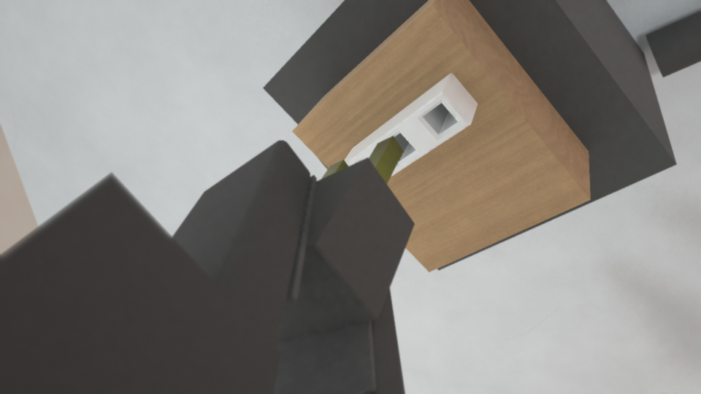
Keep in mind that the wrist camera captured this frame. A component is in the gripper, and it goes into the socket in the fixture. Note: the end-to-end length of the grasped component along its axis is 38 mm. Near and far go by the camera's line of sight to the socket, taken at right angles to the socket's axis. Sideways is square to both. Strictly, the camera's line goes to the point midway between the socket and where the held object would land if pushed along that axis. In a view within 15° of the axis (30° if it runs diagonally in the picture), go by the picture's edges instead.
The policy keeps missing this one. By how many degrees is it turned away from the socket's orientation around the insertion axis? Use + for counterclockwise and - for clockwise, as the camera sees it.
-10°
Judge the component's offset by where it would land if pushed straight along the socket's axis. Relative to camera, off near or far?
Near
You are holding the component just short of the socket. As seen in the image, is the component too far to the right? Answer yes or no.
No
